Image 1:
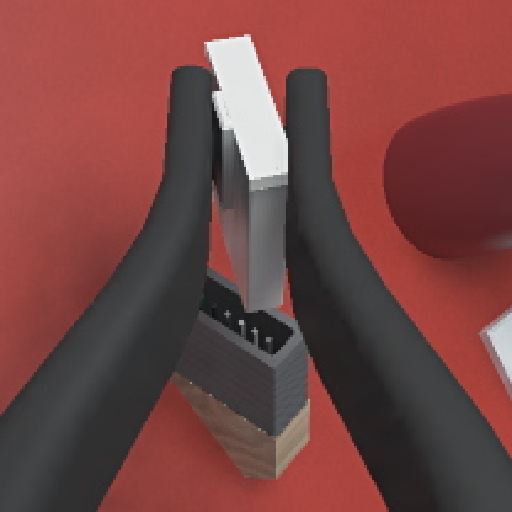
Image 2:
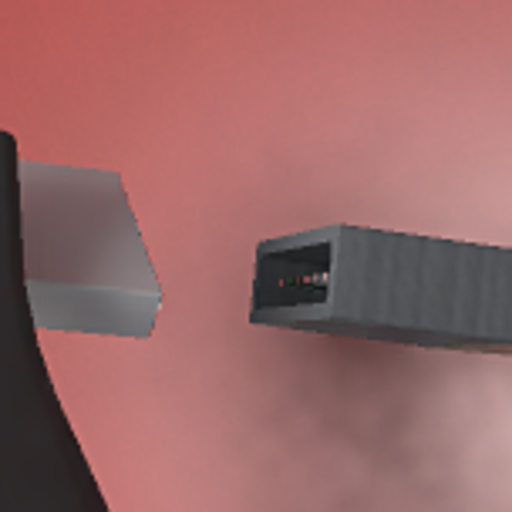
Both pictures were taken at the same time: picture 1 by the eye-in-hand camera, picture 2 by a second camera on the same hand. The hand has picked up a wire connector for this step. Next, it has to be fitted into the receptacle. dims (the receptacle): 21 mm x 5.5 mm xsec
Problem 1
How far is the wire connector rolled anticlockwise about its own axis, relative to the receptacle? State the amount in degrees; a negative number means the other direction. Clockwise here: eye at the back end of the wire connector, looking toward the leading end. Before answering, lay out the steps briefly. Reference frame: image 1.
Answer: Across its leading end, its midline runs from (227, 250) to (263, 243)
Matched to the receptacle, that would run from (233, 259) to (257, 235)
So it's rolled about 37° clockwise
Answer: -37

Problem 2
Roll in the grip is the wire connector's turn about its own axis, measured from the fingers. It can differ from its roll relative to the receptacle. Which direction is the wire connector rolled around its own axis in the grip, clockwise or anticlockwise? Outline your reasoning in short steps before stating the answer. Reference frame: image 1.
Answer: Across its leading end, its midline runs from (227, 250) to (263, 243)
Square in the fingers, that would run from (226, 246) to (264, 247)
So it's rolled about 15° anticlockwise
Answer: Anticlockwise

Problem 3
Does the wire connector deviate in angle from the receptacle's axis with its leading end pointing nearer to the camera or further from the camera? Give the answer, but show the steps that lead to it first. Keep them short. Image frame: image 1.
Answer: If it were straight, the wire connector would be seen about 40° from end-on
It's seen about 36° from end-on
Its back end leans 40 - 36 = 4° nearer to the camera, so its leading end points further from the camera
Answer: Further

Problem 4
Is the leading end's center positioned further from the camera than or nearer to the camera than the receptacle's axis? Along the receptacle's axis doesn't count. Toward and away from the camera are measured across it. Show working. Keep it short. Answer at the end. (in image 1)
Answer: Image 1: leading end at (245, 247), receptacle at (227, 307)
Image 2: leading end at (133, 251), receptacle at (291, 277)
Let g be the gap along the axis, d the offset away from image 1's camera, and s the offset to the right in image 1
s ≈ 2.9 mm
In image 1 it looks 7.8 mm out along the axis: 0.61 g + 0.79 d - 0.01 s = 7.8
In image 2 it looks 14.2 mm out along the axis: 0.95 g + 0.23 d - 0.21 s = 14.2
Solving: g = 16.2 mm, d = -2.6 mm
Answer: Nearer
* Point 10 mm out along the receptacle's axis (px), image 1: (224, 263)
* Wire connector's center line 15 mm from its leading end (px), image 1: (247, 176)
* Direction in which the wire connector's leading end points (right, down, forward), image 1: [-0.05, 0.67, 0.74]
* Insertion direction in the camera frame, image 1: [-0.01, 0.73, 0.69]
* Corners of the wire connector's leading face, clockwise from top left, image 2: (119, 169), (165, 294), (150, 341), (106, 213)
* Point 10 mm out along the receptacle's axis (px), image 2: (188, 263)
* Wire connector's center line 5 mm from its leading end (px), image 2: (80, 245)
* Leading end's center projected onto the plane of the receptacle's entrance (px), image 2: (305, 274)
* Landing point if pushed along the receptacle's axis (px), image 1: (248, 320)
